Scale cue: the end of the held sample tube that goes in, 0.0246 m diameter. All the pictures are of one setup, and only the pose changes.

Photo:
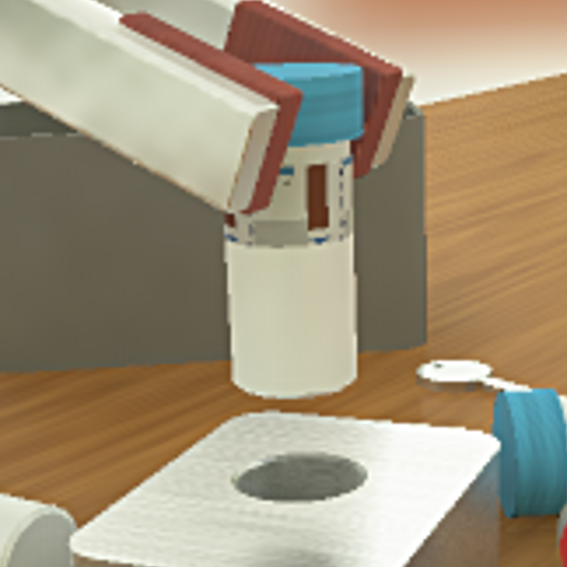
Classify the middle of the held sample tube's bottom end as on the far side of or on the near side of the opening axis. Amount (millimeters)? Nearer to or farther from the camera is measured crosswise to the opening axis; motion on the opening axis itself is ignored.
near side, 0.2 mm

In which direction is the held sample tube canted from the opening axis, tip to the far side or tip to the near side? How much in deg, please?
0°

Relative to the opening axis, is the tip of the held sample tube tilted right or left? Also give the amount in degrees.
0°

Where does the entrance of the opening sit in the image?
(299, 476)

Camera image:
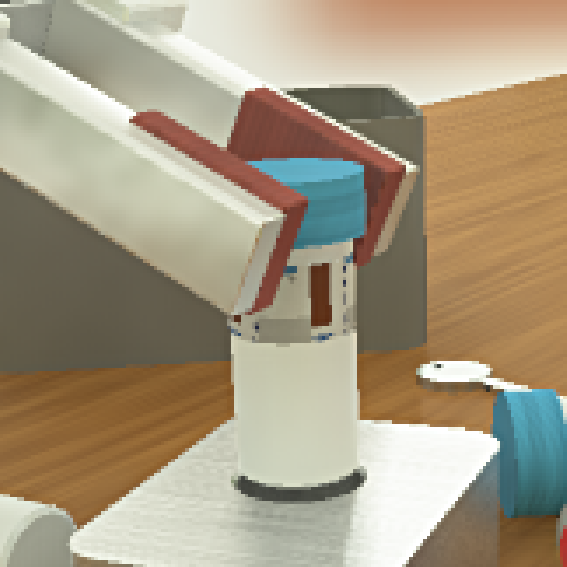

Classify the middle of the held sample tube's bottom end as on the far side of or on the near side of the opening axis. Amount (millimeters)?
0.0 mm

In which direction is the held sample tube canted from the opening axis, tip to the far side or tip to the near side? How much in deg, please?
0°

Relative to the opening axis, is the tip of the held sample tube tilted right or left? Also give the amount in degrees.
0°

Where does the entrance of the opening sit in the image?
(299, 476)

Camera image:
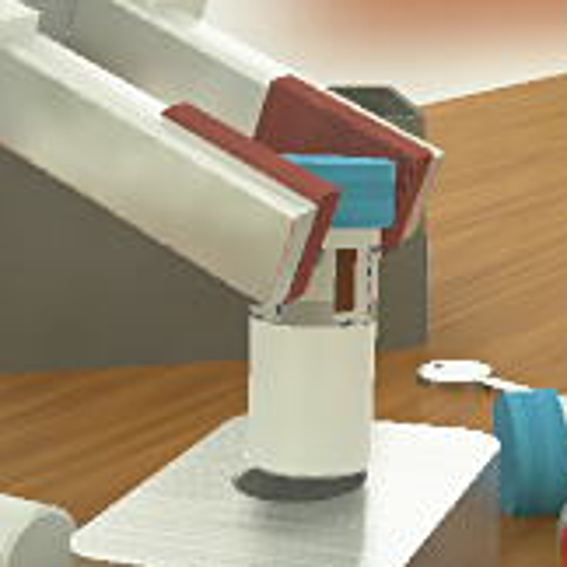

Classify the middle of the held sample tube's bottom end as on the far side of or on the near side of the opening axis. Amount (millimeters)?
near side, 2.4 mm

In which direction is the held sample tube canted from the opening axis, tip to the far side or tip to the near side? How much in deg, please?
near side, 6°

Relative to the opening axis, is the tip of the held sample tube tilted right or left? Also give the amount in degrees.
left, 4°

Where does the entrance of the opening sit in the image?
(299, 476)
